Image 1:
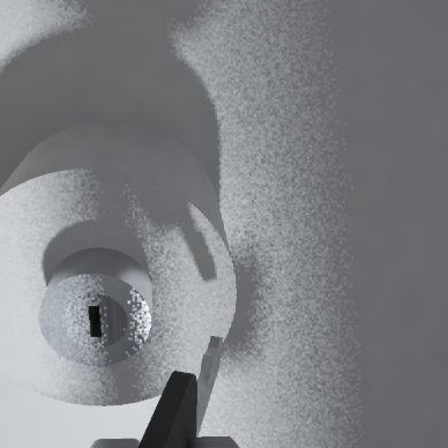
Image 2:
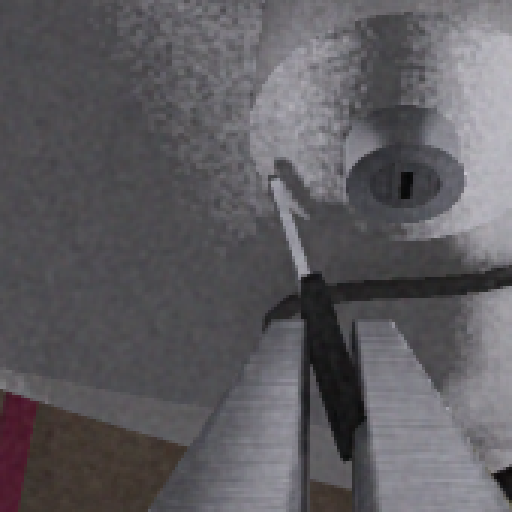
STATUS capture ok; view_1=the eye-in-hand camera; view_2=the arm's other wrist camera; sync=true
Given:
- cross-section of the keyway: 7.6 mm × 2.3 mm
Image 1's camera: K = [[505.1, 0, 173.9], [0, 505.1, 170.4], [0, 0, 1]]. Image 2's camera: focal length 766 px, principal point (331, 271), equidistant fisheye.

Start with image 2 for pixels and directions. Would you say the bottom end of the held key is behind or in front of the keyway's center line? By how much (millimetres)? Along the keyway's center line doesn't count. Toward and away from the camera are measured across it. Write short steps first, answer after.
Image 2: tip at (271, 178), keyway at (405, 185)
Image 1: tip at (218, 341), keyway at (95, 321)
Let g be the gap along the axis, d the offset away from image 2's camera, and s the offset to the right in image 2
s ≈ -24.6 mm
In image 2 it looks -3.5 mm out along the axis: 0.74 g + 0.67 d + 0.08 s = -3.5
In image 1 it looks -0.2 mm out along the axis: 0.62 g - 0.76 d + 0.19 s = -0.2
Solving: g = 1.9 mm, d = -4.4 mm
Final answer: In front, 4.4 mm

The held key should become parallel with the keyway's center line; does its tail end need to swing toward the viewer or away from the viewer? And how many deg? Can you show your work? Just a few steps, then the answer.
If it were straight, the held key would be seen about 47° from end-on
It's seen about 55° from end-on
Its tail end leans 55 - 47 = 8° away from the viewer, so its tip points toward the viewer
Final answer: Toward, 8°

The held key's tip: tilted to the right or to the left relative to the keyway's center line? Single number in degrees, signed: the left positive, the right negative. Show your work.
Tip at (271, 178)
30 mm back along its center line: (316, 323)
If it were straight, that would be at (263, 317)
The difference has a component of 52.0 px to the right
At about 6.23 px/mm, that's 52.0 / 6.23 = 8.3 mm
Its tail end leans asin(8.3 / 30) = 16° that way, so its tip points to the left
Final answer: 16

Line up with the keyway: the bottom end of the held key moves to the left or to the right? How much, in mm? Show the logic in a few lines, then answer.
Tip at (271, 178), keyway at (405, 185)
Gap along the axis ≈ 1.9 mm
Pushed straight in, it lands at (272, 170)
Its miss has a component of 133.5 px to the left
Scale that way ≈ 5.41 px/mm
Offset = 133.5 / 5.41 = 24.7 mm
Final answer: Right, 24.7 mm
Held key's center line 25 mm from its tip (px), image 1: (188, 429)
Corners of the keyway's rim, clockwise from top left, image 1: (88, 305), (99, 305), (101, 336), (90, 337)
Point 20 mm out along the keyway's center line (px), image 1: (79, 399)
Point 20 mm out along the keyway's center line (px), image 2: (412, 271)
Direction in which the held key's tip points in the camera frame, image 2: [-0.28, -0.84, 0.46]
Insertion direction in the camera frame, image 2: [0.00, -0.81, 0.59]
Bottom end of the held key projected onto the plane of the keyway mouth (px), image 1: (217, 335)

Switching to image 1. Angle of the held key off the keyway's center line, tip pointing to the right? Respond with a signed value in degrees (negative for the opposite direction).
17

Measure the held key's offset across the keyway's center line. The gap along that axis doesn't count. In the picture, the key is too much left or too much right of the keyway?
Too much right
